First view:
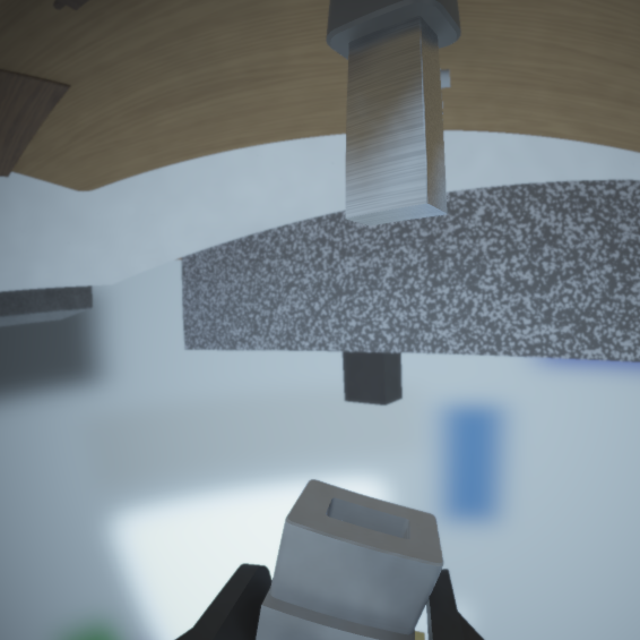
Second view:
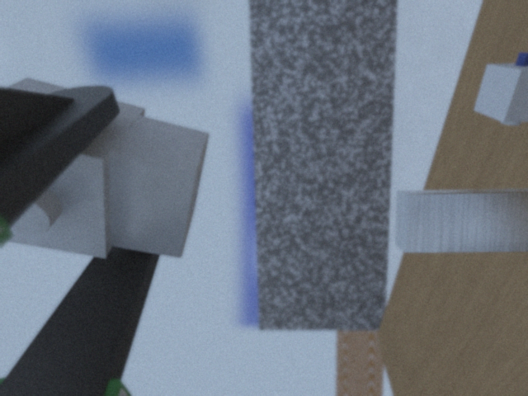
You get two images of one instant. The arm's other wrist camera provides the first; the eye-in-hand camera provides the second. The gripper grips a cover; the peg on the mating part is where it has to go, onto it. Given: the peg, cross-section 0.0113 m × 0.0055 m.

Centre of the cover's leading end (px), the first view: (369, 518)
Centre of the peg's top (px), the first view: (395, 215)
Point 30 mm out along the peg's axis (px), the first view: (401, 456)
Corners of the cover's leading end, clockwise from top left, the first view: (310, 476), (436, 514), (445, 566), (283, 519)
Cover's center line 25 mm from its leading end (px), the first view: (332, 634)
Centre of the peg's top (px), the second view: (401, 220)
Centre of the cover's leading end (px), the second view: (195, 195)
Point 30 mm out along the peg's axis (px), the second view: (248, 223)
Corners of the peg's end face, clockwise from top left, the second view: (396, 190), (408, 193), (406, 253), (395, 245)
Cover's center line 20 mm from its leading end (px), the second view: (89, 172)
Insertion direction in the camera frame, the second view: [1.00, -0.02, -0.05]
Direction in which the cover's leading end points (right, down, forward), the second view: [0.96, 0.22, 0.18]
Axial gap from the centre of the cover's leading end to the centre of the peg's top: 40.5 mm
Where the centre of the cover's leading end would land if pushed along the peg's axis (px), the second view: (402, 191)
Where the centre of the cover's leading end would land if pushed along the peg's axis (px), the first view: (357, 222)
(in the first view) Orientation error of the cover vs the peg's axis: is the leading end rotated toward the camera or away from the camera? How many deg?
Away, 1°
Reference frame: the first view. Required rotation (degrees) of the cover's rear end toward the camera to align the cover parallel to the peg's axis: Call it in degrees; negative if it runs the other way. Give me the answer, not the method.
-1
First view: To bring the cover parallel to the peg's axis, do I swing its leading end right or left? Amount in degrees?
Left, 19°
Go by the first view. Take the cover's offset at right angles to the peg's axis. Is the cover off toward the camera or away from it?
away
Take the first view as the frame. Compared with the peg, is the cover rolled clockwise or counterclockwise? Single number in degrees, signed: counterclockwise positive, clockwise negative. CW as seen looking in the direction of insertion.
-29
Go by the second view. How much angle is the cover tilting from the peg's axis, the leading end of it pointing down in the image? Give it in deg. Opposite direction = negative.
13
